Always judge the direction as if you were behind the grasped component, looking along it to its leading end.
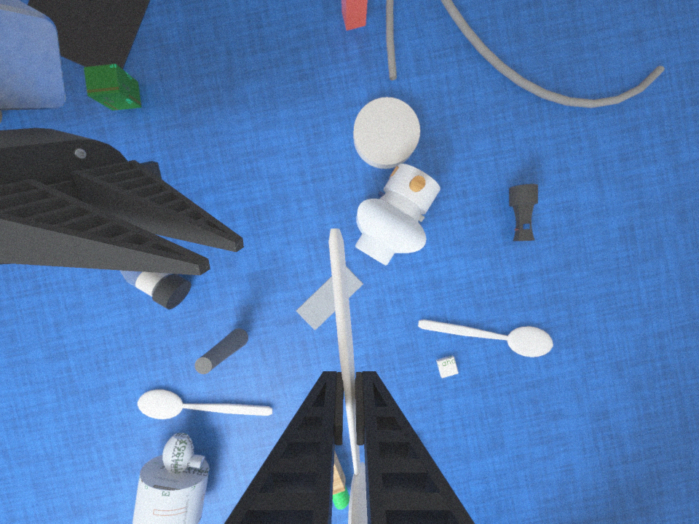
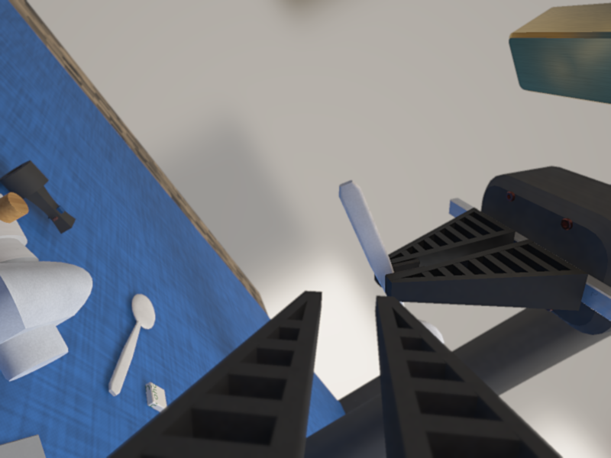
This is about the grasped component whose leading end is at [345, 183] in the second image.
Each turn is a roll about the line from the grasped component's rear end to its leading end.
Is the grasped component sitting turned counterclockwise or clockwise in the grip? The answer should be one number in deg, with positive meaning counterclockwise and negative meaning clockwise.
16

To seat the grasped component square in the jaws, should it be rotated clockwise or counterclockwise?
clockwise
